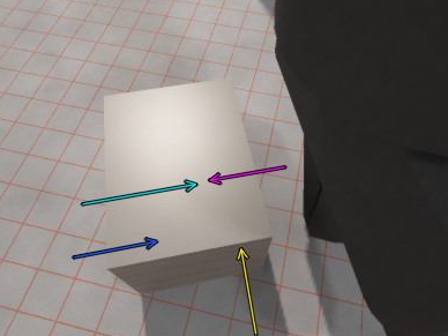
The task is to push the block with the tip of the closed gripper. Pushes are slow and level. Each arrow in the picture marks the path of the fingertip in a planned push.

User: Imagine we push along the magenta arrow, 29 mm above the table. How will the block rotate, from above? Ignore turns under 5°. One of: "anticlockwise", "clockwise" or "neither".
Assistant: neither
